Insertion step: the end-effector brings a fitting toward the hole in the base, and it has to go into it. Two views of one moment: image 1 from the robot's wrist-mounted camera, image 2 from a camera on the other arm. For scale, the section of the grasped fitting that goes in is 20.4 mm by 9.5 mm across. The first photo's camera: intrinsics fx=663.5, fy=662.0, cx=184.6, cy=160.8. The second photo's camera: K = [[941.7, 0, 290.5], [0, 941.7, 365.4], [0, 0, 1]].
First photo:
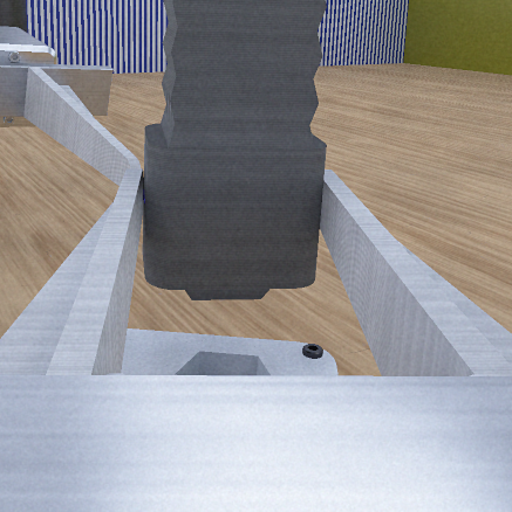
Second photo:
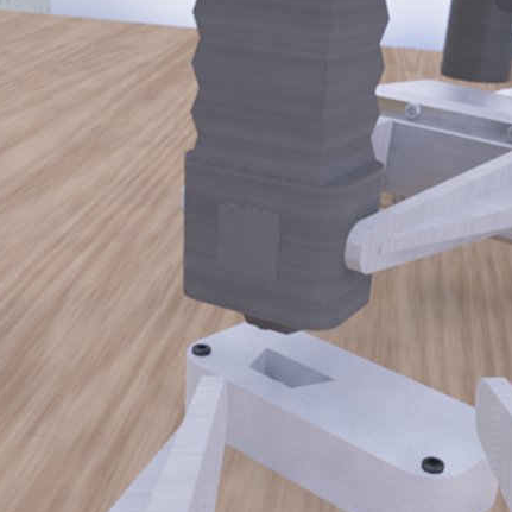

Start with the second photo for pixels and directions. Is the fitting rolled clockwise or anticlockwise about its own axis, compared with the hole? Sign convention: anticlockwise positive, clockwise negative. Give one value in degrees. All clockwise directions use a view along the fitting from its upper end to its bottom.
13

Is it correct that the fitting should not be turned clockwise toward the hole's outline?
No

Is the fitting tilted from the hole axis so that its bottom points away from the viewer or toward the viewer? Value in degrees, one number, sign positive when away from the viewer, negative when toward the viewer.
-1

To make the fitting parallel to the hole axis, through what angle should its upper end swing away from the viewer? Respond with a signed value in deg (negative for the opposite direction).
-1

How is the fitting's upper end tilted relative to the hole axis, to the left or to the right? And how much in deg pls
1° left

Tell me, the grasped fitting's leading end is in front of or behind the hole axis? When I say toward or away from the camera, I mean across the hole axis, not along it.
In front

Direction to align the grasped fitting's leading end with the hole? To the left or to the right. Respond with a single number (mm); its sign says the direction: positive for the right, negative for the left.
3.4

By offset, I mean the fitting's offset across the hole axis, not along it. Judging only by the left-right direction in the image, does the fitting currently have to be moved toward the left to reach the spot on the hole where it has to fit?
No
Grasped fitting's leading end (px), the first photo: (224, 292)
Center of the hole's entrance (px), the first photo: (226, 365)
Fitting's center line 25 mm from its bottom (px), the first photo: (228, 196)
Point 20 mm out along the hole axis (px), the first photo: (229, 289)
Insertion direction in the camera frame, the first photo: [-0.01, 0.97, 0.23]
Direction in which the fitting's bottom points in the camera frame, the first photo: [-0.03, 0.97, 0.24]
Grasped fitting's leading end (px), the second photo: (274, 324)
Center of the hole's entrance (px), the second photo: (285, 370)
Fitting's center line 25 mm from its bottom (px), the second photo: (281, 223)
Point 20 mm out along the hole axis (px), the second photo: (290, 297)
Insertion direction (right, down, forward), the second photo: [-0.07, 0.88, 0.46]
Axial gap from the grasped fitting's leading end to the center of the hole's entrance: 15.7 mm
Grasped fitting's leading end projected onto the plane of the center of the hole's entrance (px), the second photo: (270, 381)
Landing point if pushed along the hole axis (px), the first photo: (222, 350)
